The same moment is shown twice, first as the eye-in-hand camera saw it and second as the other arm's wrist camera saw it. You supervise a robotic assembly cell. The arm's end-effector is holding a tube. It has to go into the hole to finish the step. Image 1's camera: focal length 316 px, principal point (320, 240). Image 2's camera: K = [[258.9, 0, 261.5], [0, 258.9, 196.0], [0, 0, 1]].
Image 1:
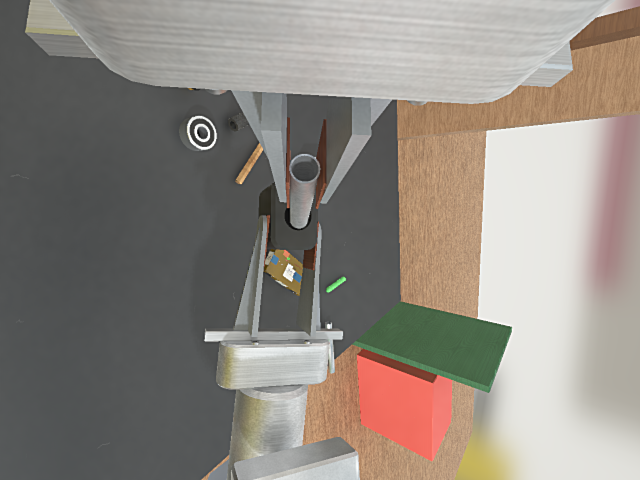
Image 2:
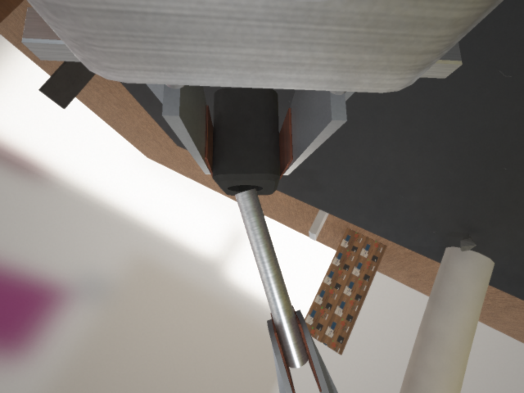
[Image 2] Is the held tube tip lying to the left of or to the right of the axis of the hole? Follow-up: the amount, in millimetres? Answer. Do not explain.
0.0 mm
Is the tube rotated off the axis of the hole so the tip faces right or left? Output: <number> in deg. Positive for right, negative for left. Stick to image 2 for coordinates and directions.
-16.9
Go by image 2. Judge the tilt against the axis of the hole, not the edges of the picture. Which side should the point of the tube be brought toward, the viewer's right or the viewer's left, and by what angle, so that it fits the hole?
The viewer's right, 16.9°
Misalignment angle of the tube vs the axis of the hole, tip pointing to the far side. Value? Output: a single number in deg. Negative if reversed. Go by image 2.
-6.9
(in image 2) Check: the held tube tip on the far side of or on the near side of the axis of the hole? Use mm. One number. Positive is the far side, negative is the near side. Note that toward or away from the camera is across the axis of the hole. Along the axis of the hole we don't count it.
-2.5
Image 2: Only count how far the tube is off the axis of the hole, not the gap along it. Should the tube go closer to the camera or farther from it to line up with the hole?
Farther
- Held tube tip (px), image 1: (298, 219)
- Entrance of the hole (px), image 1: (298, 216)
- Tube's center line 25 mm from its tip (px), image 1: (300, 210)
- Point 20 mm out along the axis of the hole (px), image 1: (308, 213)
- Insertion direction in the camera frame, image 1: [-0.37, 0.01, 0.93]
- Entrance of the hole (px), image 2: (245, 188)
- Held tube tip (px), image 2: (245, 191)
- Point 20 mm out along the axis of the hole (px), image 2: (245, 228)
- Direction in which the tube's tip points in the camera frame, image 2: [-0.30, -0.95, 0.02]
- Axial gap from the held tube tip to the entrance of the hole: 2.1 mm
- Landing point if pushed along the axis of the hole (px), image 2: (245, 187)
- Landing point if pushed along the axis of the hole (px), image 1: (297, 220)
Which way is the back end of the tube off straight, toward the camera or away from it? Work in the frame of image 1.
Toward the camera, by 14.1°.
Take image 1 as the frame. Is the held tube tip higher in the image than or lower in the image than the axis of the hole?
Lower
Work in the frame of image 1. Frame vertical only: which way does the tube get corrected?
Toward the top
